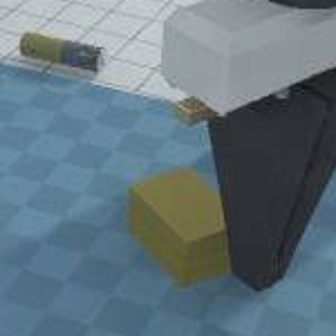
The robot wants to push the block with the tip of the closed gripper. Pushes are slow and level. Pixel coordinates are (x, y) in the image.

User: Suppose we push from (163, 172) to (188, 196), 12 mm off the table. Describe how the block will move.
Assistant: It slides, and turns clockwise by about 10° (seen from above).
